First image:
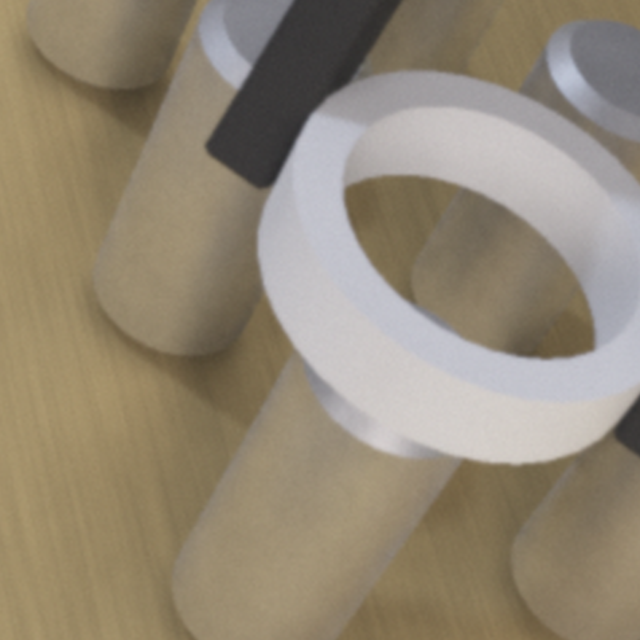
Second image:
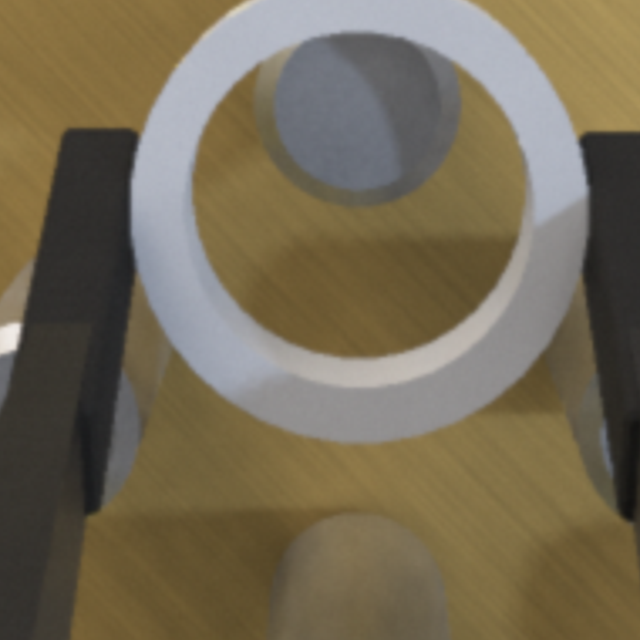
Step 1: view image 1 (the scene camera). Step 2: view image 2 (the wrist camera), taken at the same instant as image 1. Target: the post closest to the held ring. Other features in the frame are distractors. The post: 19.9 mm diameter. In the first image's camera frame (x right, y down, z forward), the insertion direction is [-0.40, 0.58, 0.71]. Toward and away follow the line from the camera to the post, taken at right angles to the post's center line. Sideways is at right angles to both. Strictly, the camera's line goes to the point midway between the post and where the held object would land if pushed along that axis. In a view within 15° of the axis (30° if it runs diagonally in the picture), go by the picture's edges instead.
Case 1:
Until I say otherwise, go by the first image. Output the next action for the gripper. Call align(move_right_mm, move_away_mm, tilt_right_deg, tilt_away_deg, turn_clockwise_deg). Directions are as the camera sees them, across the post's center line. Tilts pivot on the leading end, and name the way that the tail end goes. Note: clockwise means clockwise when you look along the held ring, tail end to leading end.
align(-0.4, -7.1, 0, 0, 0)
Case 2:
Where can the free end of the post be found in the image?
(405, 362)
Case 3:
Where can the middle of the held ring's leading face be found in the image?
(453, 294)
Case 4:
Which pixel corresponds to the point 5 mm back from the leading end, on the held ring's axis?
(474, 261)
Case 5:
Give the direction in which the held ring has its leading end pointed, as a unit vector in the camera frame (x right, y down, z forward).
[-0.40, 0.58, 0.71]
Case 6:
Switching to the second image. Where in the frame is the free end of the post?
(357, 105)
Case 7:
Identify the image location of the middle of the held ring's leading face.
(358, 189)
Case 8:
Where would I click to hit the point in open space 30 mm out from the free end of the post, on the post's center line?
(358, 154)
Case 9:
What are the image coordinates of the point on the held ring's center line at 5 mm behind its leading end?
(358, 198)
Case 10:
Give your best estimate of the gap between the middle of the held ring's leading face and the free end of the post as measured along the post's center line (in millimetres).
4.4 mm
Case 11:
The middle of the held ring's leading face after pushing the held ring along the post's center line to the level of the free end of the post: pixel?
(358, 181)
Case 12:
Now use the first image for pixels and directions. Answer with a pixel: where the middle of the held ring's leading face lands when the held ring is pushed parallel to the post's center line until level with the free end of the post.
(436, 321)
